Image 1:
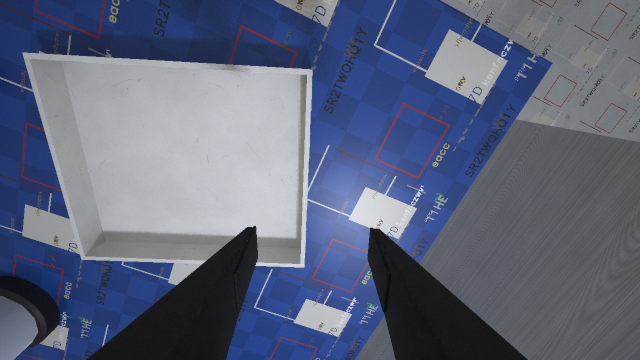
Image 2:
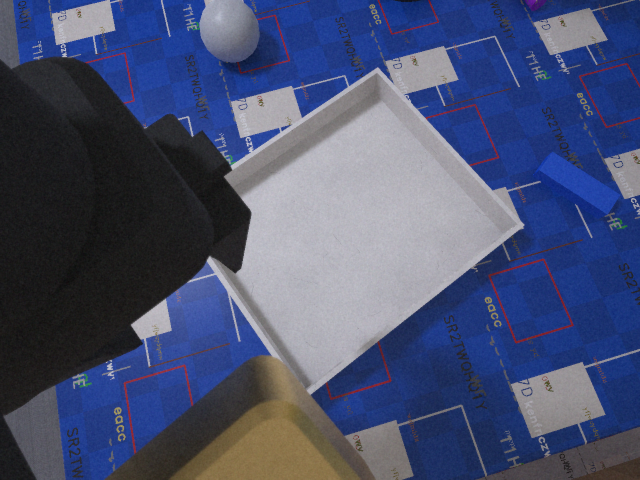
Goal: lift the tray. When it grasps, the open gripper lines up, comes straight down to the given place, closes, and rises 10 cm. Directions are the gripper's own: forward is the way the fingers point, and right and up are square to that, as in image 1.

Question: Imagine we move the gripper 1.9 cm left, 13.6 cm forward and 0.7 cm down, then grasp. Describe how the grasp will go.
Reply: It's held firmly, and lifts cleanly.

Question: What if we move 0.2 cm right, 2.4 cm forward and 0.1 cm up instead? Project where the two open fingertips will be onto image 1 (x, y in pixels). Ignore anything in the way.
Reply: [269, 216] and [364, 217]

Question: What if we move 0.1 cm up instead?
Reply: [257, 240] and [368, 241]

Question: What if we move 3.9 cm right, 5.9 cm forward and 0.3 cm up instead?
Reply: [333, 190] and [410, 191]

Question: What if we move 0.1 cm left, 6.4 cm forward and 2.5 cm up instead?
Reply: [272, 155] and [351, 156]

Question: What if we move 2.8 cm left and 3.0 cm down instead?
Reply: [205, 293] and [308, 294]

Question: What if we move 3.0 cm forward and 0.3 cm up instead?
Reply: [267, 207] and [359, 208]

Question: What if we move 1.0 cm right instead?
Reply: [279, 242] and [390, 243]

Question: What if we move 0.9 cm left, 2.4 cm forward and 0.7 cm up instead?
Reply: [249, 206] and [345, 207]
